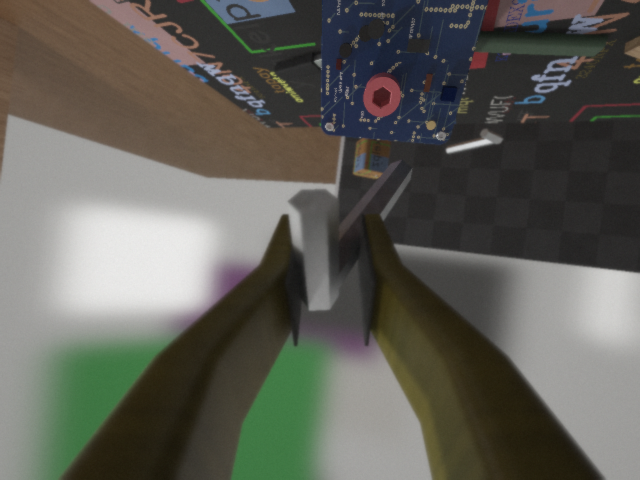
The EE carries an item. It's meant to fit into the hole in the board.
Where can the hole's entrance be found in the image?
(381, 97)

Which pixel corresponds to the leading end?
(401, 170)

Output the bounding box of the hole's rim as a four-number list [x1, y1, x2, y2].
[372, 87, 390, 107]

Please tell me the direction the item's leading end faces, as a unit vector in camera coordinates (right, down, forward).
[0.46, -0.57, 0.68]

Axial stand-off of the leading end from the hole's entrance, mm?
Hard to tell when looking along the axis: probably 49 to 67 mm. A look from the side would settle it.

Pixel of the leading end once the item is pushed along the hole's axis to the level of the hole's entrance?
(398, 123)

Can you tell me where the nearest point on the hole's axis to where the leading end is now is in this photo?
(377, 136)

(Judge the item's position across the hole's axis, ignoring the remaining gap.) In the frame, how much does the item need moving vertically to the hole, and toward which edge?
12.2 mm, toward the top edge

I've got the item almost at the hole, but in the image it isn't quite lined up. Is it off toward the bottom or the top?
bottom

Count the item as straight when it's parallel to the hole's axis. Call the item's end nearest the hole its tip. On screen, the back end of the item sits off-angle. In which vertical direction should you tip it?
Up

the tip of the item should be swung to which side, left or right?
left

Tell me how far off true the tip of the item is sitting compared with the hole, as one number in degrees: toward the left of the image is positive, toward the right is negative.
-18°
